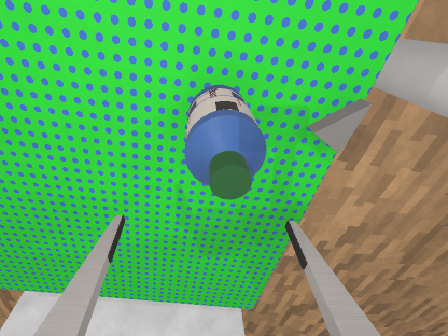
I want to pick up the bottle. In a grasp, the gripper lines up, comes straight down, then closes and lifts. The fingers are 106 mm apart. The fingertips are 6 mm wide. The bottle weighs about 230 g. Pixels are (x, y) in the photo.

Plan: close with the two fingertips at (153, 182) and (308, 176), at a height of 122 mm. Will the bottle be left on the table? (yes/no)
no
